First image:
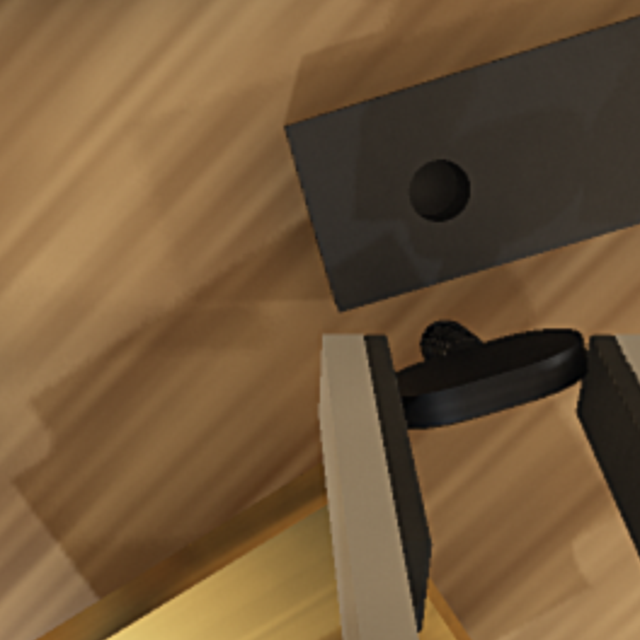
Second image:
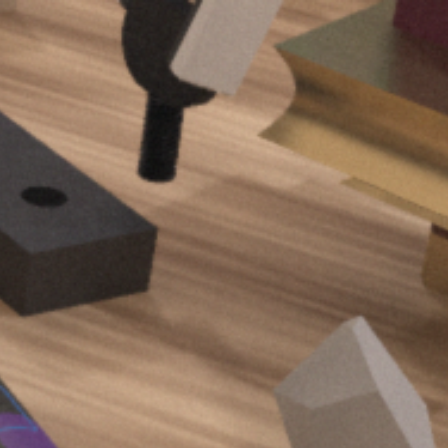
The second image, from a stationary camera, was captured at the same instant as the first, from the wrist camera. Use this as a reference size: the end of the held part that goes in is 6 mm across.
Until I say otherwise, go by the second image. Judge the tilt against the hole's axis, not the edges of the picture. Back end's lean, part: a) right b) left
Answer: b
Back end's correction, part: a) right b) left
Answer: a
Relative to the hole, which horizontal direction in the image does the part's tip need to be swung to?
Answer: Left
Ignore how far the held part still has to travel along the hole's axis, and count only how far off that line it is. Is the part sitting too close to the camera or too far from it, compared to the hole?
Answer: Too far
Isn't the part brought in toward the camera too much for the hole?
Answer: No
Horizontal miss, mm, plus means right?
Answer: 15.9 mm
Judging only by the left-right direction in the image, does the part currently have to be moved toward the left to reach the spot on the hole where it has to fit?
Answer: Yes
